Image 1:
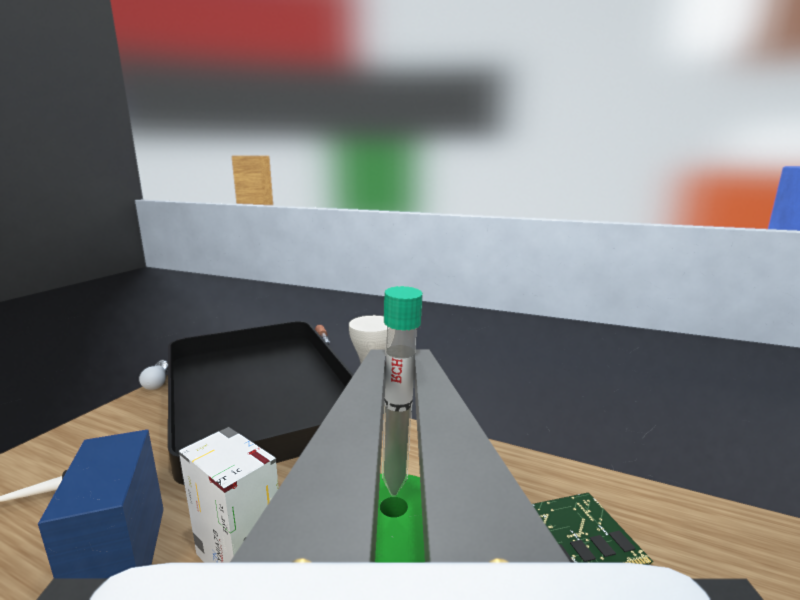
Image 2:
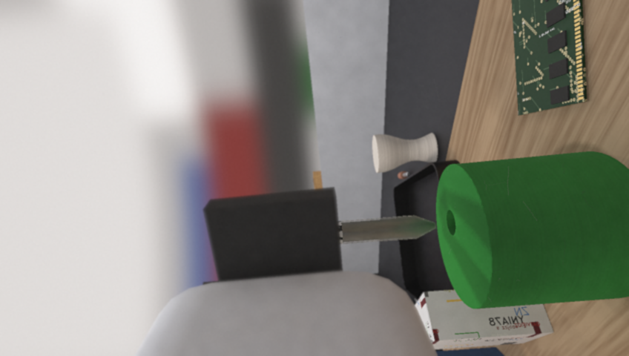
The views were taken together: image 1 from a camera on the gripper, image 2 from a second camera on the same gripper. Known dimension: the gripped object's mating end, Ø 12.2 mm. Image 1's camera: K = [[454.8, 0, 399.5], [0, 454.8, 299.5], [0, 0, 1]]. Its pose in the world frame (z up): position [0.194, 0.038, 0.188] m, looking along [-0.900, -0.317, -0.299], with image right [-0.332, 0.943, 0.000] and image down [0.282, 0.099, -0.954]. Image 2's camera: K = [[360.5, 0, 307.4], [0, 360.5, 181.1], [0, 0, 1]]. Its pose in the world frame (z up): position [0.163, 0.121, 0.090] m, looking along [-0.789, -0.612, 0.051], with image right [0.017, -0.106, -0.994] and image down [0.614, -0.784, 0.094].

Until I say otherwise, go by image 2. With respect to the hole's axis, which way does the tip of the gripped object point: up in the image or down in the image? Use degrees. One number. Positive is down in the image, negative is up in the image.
1
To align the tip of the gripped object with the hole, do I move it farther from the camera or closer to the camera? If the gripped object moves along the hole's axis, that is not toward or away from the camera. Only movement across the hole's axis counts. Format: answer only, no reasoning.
Farther
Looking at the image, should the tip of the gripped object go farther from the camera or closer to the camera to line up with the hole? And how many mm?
Farther, 1.7 mm
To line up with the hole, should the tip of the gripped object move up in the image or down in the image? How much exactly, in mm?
Up, 0.8 mm
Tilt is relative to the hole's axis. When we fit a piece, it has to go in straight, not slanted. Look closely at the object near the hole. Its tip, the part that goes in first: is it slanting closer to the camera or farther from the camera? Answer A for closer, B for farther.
B
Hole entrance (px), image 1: [393, 506]
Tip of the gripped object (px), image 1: [393, 494]
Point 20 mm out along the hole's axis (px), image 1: [393, 472]
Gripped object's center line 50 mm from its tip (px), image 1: [398, 405]
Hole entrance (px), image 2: [450, 222]
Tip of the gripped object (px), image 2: [435, 225]
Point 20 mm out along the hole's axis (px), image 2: [413, 225]
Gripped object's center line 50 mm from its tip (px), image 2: [343, 232]
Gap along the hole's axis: 9.0 mm
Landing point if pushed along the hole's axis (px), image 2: [452, 223]
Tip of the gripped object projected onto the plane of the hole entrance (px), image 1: [393, 509]
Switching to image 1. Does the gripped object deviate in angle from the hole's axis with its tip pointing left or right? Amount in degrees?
Left, 2°
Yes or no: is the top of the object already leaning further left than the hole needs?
no
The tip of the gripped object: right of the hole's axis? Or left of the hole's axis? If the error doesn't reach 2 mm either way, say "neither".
neither
